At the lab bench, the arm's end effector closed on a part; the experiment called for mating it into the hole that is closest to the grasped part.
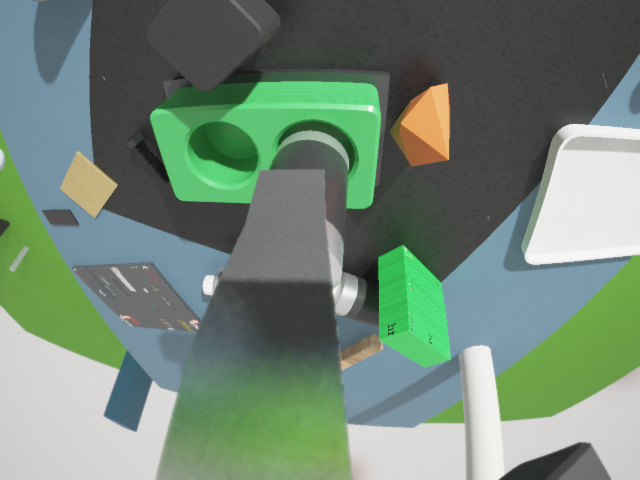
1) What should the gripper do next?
It's lined up and straight, so guide it straight in.
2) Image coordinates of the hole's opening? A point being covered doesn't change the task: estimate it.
[314, 158]
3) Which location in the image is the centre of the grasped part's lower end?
[312, 160]
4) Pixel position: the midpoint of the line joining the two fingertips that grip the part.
[295, 221]
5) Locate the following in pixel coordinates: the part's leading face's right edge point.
[344, 167]
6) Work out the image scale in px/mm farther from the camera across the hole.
1.7
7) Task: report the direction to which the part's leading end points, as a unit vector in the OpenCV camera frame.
[0.10, -0.71, 0.69]
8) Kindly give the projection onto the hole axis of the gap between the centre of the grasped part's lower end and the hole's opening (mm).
2 mm
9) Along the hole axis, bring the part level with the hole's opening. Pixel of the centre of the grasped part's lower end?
[313, 158]
